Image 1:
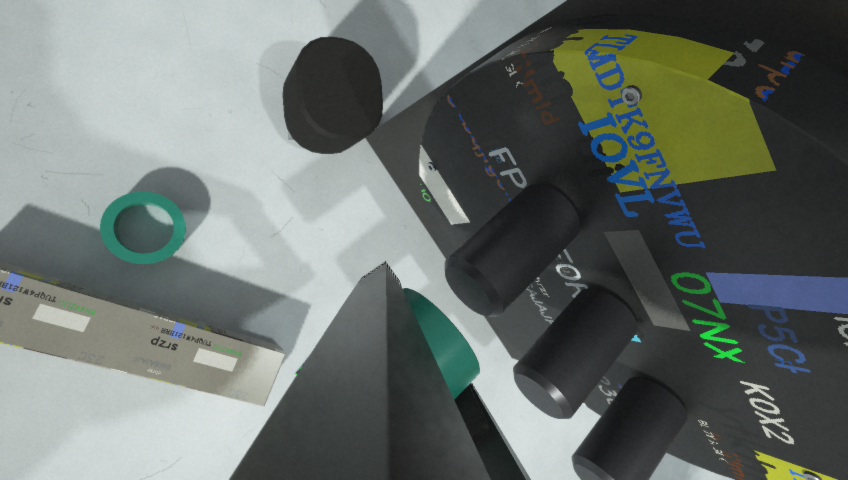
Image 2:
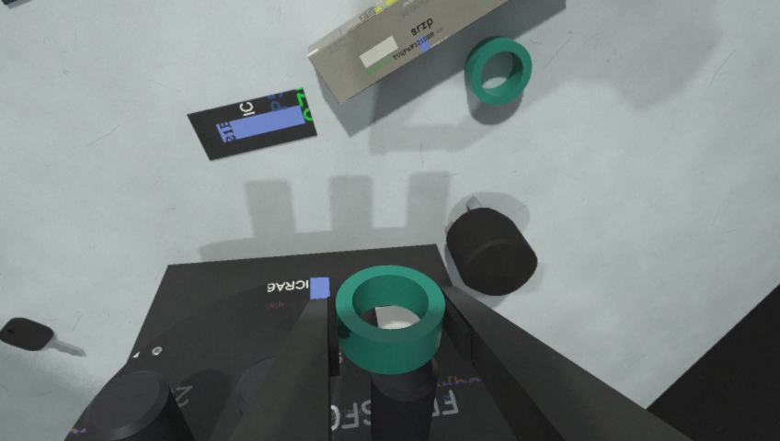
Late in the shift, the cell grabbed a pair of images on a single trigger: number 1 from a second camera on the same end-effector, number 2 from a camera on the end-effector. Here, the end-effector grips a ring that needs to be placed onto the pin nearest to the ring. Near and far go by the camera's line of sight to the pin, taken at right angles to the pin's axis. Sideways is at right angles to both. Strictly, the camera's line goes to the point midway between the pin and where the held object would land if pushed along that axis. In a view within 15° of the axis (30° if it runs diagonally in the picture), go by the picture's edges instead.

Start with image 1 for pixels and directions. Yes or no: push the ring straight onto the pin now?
No. Shift the ring 2 mm toward the top of the picture and 6 mm toward the viewer. Then push it straight on.
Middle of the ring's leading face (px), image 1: (438, 331)
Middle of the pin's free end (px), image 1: (467, 291)
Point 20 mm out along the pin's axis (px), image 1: (415, 341)
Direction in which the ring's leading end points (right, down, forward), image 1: [0.72, -0.59, 0.36]
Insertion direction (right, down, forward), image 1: [0.70, -0.60, 0.38]
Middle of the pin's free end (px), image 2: (404, 365)
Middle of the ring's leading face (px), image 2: (389, 331)
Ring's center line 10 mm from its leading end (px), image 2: (390, 307)
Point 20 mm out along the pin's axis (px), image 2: (408, 322)
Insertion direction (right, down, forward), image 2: [-0.03, 0.82, 0.57]
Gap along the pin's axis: 12 mm
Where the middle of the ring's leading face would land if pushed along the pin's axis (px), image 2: (388, 356)
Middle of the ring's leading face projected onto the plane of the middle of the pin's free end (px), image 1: (467, 303)
